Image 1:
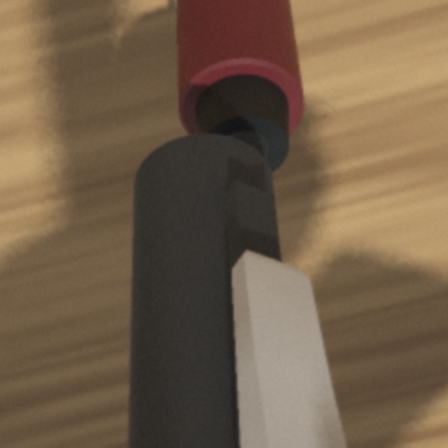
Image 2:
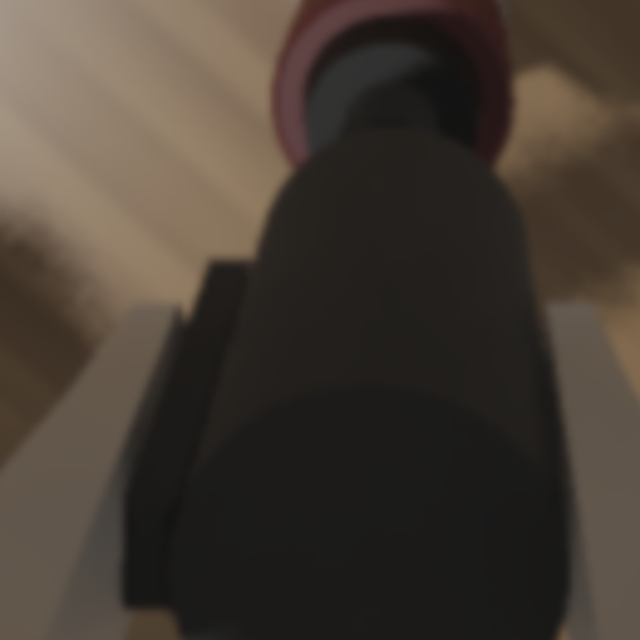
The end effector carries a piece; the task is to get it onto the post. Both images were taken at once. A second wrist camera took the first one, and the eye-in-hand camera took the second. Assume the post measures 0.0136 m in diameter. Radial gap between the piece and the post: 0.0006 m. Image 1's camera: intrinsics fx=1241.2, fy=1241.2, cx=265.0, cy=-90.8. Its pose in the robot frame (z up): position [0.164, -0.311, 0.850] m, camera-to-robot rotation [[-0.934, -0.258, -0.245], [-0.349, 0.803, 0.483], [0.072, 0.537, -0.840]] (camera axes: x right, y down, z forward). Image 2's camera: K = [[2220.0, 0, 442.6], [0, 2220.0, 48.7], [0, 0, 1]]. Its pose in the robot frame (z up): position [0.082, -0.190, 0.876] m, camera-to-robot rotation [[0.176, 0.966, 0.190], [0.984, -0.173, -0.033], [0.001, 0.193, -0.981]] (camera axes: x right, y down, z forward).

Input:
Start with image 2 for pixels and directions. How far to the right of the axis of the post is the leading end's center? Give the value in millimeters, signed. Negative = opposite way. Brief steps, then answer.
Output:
Leading end at (394, 257), post at (389, 146)
Gap along the axis ≈ 4.0 mm
Pushed straight on, it lands at (395, 240)
Its miss has a component of 5.8 px right
Scale that way ≈ 14.57 px/mm
Offset = 5.8 / 14.57 = 0.4 mm
Answer: 0.4
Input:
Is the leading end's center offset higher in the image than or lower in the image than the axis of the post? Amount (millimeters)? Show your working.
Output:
Leading end at (394, 257), post at (389, 146)
Gap along the axis ≈ 4.0 mm
Pushed straight on, it lands at (395, 240)
Its miss has a component of 94.7 px toward the bottom of the picture
Scale that way ≈ 14.11 px/mm
Offset = 94.7 / 14.11 = 6.7 mm
Answer: 6.7 mm lower
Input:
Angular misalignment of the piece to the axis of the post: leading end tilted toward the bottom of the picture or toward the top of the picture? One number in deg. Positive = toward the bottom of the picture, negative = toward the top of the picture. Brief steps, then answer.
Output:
Leading end at (394, 257)
50 mm back along its center line: (369, 573)
If it were straight, that would be at (371, 573)
The difference has a component of 0.5 px toward the top of the picture
At about 20.77 px/mm, that's 0.5 / 20.77 = 0.0 mm
Its tail end leans asin(0.0 / 50) = 0° that way
Answer: 0
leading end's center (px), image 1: (203, 183)
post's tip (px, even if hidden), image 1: (247, 176)
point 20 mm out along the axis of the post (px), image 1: (257, 294)
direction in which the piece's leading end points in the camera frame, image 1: [-0.07, -0.54, 0.84]
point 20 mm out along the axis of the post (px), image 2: (381, 225)
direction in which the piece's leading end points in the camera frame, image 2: [0.00, -0.19, 0.98]
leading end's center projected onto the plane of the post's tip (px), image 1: (202, 162)
